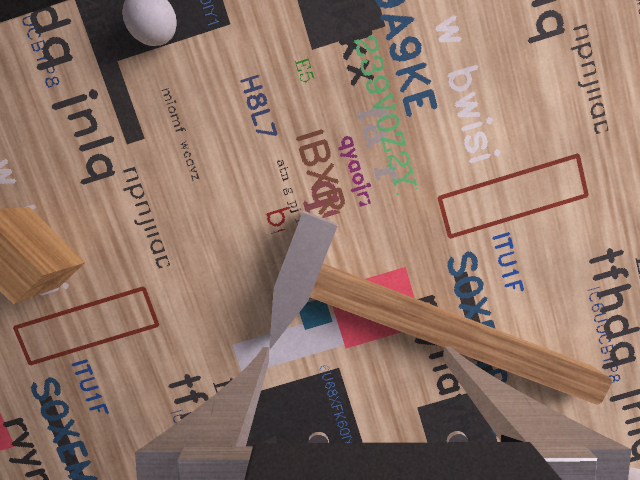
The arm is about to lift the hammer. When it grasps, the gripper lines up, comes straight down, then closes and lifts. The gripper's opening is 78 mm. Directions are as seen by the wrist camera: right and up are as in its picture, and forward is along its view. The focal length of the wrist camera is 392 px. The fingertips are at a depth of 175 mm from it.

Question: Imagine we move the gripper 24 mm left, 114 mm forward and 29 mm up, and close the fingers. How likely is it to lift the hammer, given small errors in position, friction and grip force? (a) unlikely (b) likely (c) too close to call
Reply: c
